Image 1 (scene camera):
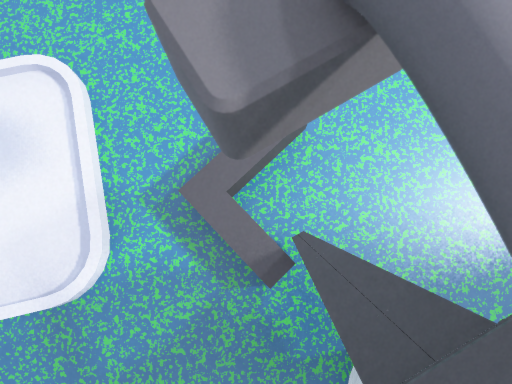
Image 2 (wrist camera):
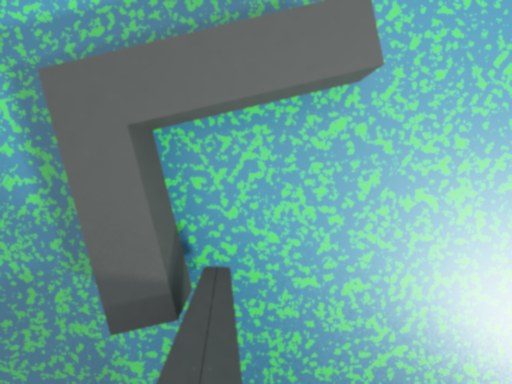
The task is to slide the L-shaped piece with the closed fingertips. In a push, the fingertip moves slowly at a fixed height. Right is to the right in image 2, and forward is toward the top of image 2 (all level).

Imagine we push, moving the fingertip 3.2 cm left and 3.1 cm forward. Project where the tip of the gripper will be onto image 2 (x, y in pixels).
(112, 175)

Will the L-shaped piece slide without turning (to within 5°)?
No.
